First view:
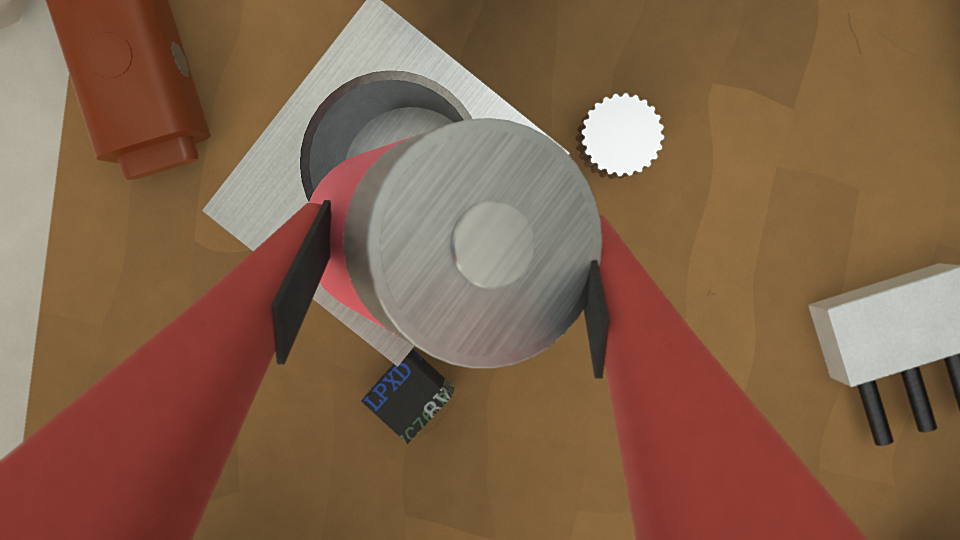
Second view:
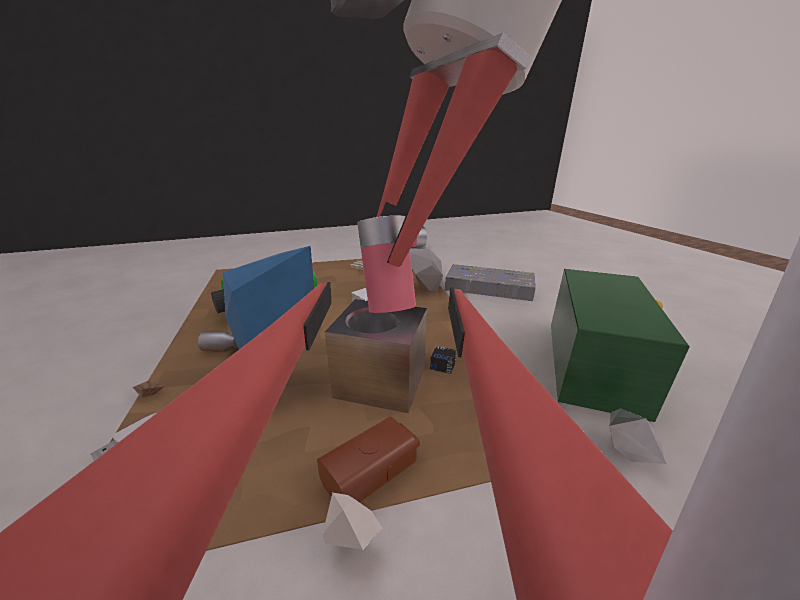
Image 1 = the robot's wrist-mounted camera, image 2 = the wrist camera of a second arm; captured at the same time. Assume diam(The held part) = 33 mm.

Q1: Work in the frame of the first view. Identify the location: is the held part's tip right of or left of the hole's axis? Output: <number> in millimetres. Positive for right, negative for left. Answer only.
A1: -0.6
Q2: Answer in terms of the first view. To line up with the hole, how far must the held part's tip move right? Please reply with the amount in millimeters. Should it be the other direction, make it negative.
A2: 0.6
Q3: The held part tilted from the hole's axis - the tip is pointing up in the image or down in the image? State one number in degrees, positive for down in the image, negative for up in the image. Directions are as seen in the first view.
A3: -1
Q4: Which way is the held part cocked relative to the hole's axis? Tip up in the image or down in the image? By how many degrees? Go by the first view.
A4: up, 1 degree
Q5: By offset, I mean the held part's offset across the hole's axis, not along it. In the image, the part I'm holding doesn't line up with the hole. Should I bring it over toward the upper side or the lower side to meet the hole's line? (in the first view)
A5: upper
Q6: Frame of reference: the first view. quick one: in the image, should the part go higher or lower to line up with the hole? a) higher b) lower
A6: a
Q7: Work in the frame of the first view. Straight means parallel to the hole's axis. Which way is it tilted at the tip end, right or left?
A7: left
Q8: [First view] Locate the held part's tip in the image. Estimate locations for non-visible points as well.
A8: (385, 233)
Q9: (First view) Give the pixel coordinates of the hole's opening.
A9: (391, 163)
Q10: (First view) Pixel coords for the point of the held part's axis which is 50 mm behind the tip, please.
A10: (465, 241)
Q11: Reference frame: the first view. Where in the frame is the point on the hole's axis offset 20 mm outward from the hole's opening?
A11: (378, 155)
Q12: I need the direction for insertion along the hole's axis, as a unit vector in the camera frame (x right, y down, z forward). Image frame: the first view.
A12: [0.01, -0.05, 1.00]
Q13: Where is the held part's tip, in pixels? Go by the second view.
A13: (392, 308)
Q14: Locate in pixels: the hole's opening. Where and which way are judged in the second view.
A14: (373, 319)
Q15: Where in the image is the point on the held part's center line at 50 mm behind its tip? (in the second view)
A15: (383, 236)
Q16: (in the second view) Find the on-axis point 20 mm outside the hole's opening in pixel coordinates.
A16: (372, 292)
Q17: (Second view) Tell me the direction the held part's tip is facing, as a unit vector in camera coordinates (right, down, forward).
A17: [0.12, 0.98, 0.14]
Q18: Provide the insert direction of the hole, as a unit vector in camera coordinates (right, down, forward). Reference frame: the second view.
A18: [-0.01, 0.89, 0.46]
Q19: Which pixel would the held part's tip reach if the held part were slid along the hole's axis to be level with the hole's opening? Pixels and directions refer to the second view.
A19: (392, 315)
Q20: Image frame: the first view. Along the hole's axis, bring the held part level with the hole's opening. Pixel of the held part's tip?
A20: (389, 233)
